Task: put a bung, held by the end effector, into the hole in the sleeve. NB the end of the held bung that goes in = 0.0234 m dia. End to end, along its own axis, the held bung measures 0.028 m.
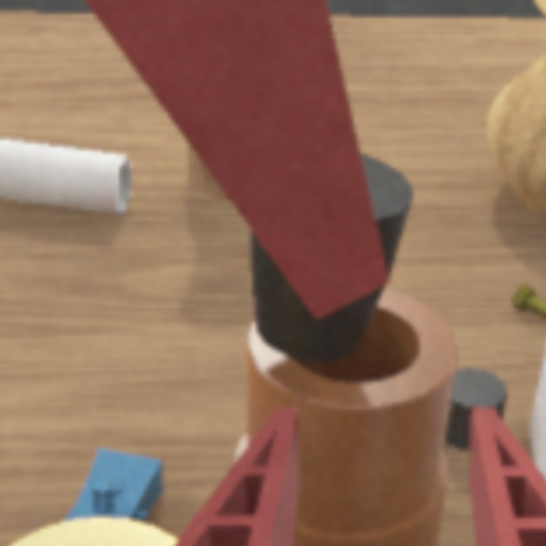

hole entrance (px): (352, 340)
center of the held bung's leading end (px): (307, 331)
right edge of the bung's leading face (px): (359, 340)
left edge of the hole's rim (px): (285, 335)
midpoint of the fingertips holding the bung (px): (323, 246)
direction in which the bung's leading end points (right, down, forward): [-0.17, 0.79, 0.59]
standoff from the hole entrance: 5.7 mm
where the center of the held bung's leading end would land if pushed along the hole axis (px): (306, 358)
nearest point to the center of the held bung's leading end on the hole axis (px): (355, 314)
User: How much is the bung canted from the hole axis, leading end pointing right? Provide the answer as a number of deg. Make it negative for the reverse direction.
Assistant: -6
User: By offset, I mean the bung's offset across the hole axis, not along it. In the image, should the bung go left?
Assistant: No
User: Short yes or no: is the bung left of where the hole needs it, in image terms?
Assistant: Yes
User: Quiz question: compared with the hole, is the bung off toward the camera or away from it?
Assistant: Toward it
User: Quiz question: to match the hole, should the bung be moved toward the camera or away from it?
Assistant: Away from it
